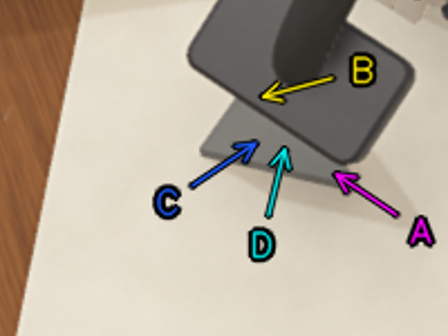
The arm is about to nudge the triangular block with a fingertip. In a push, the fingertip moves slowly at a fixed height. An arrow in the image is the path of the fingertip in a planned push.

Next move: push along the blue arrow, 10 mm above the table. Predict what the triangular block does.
It slides, and turns clockwise by about 20° (seen from above).
